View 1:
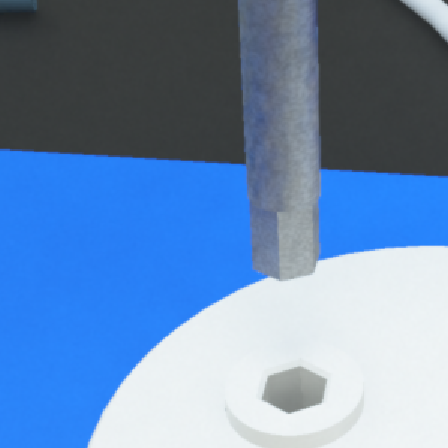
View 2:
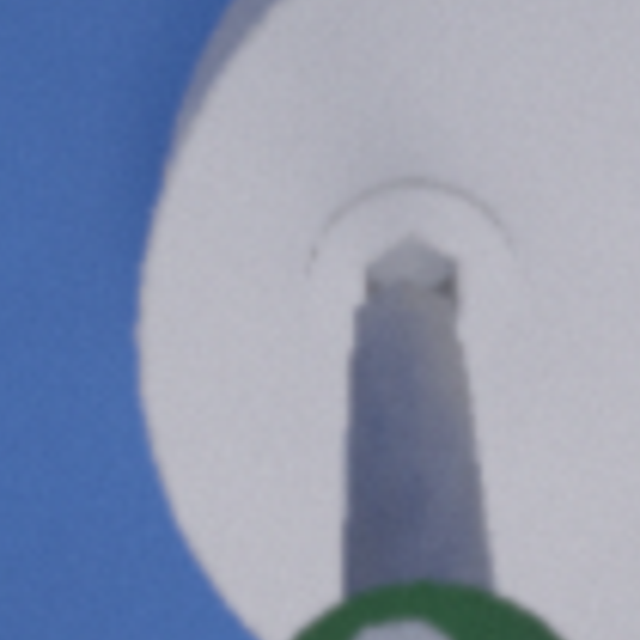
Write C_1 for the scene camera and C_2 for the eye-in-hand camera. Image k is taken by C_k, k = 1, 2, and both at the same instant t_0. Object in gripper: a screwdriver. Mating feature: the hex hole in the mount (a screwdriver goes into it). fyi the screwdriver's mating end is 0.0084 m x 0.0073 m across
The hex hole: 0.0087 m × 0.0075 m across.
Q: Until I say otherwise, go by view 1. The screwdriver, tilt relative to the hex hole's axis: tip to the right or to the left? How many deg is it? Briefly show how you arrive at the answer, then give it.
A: Tip at (286, 264)
30 mm back along its center line: (278, 38)
If it were straight, that would be at (274, 50)
The difference has a component of 5.3 px to the right
At about 9.29 px/mm, that's 5.3 / 9.29 = 0.6 mm
Its tail end leans asin(0.6 / 30) = 1° that way, so its tip points to the left
Answer: Left, 1°
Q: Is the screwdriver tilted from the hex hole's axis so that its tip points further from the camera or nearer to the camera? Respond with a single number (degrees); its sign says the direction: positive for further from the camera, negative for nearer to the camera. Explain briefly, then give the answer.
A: If it were straight, the screwdriver would be seen about 51° from end-on
It's seen about 57° from end-on
Its tail end leans 57 - 51 = 6° further from the camera, so its tip points nearer to the camera
Answer: -6
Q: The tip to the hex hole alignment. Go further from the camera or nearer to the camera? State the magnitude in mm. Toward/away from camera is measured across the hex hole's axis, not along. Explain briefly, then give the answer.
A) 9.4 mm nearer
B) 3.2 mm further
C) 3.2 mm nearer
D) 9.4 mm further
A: View 1: tip at (286, 264), hex hole at (294, 385)
View 2: tip at (405, 330), hex hole at (412, 291)
Let g be the gap along the axis, d the offset away from view 1's camera, and s the offset to the right in view 1
s ≈ -0.1 mm
In view 1 it looks 14.4 mm out along the axis: 0.73 g + 0.69 d = 14.4
In view 2 it looks 2.8 mm out along the axis: 0.34 g - 0.92 d - 0.18 s = 2.8
Solving: g = 16.7 mm, d = 3.2 mm
Answer: C
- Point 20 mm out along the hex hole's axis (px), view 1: (287, 260)
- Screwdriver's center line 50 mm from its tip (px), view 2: (417, 570)
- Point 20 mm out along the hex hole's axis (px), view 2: (419, 384)
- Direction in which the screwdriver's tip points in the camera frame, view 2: [0.05, -0.42, 0.91]
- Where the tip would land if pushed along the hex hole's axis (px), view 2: (401, 255)
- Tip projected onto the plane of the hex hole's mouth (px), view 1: (292, 368)
